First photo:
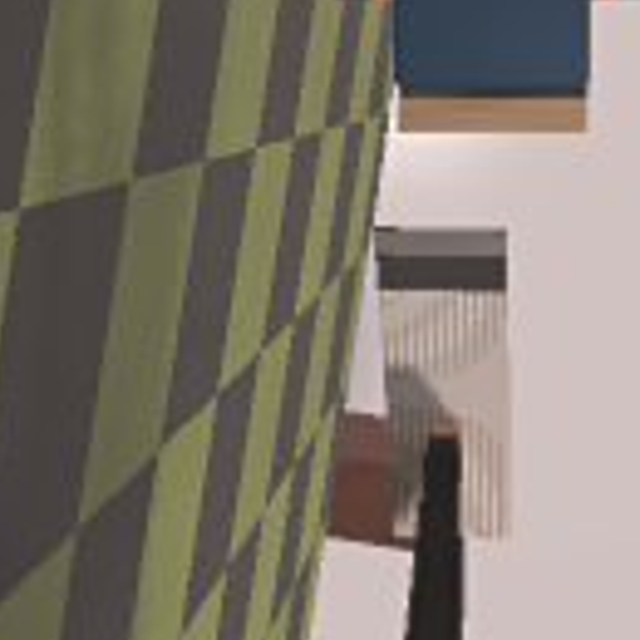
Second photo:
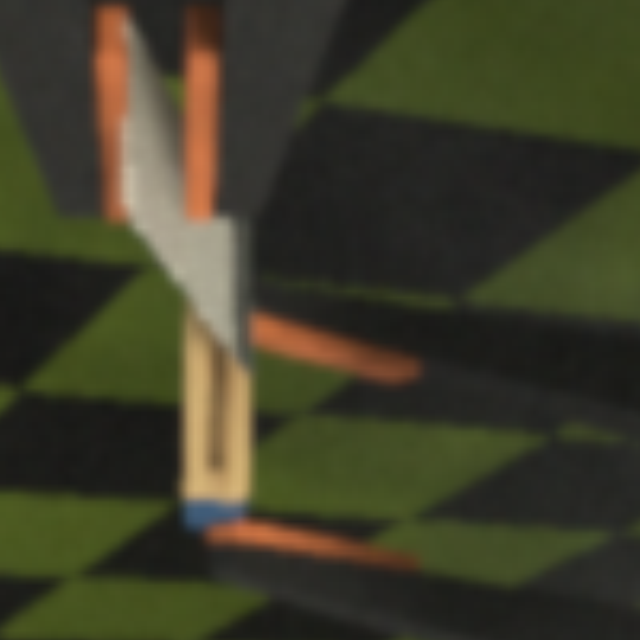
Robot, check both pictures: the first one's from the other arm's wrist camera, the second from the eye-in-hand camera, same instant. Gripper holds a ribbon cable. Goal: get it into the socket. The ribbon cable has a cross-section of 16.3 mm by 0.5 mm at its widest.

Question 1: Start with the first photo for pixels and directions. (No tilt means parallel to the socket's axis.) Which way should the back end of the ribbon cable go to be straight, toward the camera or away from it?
Toward the camera, by 11°.
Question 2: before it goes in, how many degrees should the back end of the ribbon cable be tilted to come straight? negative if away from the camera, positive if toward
+11°
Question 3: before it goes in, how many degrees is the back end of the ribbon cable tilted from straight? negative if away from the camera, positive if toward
-11°
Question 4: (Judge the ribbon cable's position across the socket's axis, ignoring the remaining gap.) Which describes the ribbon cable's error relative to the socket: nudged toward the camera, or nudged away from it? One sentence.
It's nudged toward the camera.
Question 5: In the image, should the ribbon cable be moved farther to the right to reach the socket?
Yes
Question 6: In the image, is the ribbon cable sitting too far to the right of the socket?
No
